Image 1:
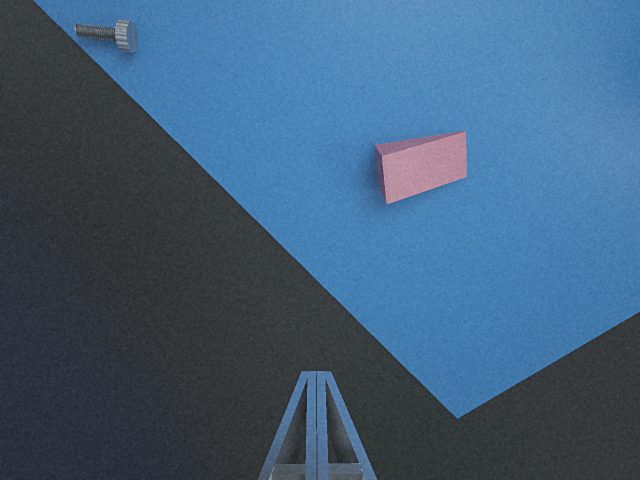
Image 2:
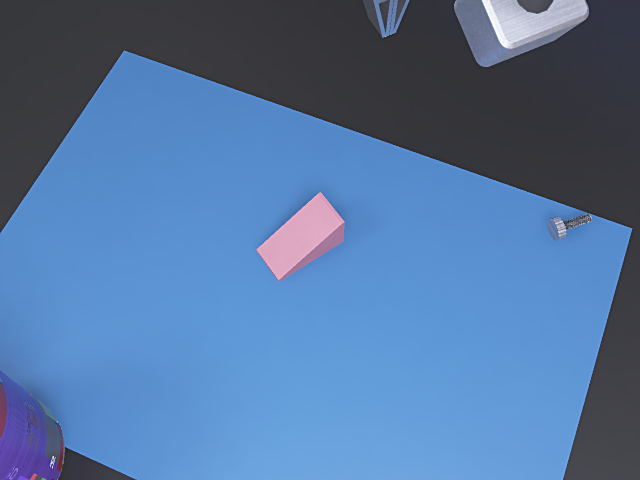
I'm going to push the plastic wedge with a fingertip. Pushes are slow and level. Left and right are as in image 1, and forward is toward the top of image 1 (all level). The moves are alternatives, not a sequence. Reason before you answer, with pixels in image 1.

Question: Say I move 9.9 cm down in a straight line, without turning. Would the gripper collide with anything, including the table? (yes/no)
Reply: Path of the gripper's tip: (316, 393) to (315, 237)
Height above the table: 15.1 cm to 5.2 cm
Nothing is in the way.
Answer: no

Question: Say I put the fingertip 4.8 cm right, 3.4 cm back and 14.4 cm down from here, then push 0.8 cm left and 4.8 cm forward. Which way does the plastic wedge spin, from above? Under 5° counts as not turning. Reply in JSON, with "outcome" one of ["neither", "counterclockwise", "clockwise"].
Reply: Center of mass: (412, 166)
Path: (393, 258) to (386, 182)
Looking along the push, its line passes 1.4 cm left of the center of mass.
Pushing on the left turns it clockwise.
Answer: {"outcome": "clockwise"}
